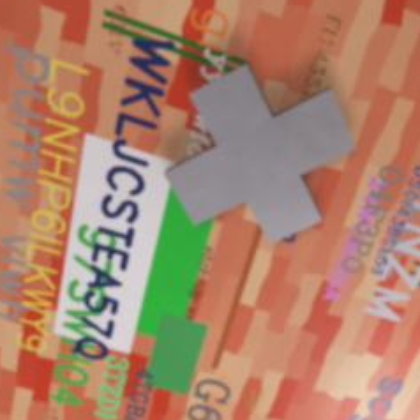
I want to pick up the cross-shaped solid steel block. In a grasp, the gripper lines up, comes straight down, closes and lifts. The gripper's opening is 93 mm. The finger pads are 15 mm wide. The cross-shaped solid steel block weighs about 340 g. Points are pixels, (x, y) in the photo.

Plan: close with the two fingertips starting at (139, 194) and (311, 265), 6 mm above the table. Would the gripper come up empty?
Yes
